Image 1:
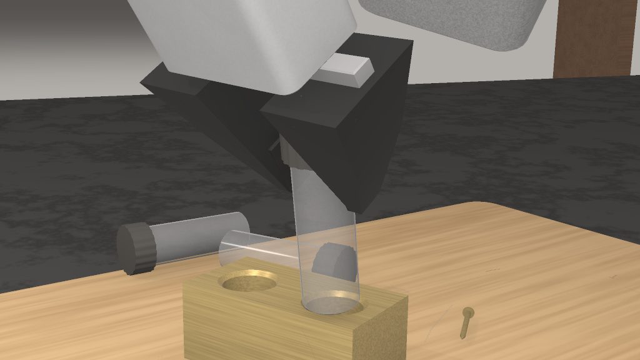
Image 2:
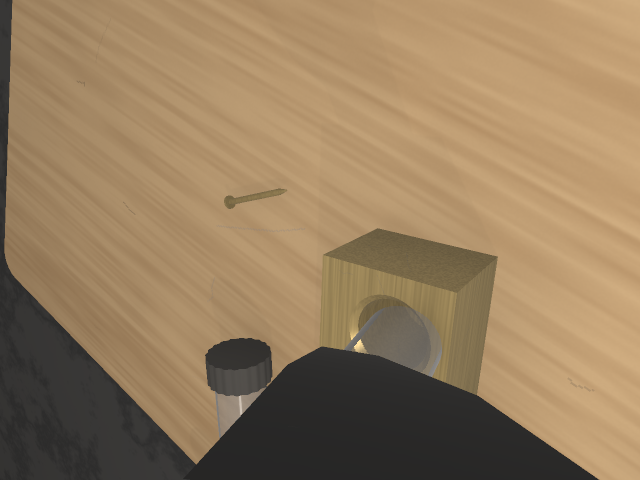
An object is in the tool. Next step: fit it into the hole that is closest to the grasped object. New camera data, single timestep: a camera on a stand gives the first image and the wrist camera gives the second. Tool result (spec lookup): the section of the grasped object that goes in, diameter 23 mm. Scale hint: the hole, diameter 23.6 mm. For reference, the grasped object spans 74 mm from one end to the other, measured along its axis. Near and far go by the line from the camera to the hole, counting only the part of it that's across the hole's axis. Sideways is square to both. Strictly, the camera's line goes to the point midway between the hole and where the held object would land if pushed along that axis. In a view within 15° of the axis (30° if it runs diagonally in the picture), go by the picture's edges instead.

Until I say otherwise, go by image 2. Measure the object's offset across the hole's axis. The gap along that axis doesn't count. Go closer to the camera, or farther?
Farther.
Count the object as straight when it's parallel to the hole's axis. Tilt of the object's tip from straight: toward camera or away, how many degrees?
Away, 7.4°
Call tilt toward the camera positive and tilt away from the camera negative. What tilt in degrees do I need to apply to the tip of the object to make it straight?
+7.4°
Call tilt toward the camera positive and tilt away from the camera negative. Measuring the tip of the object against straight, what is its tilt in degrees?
-7.4°
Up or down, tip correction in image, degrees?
Down 7.6°
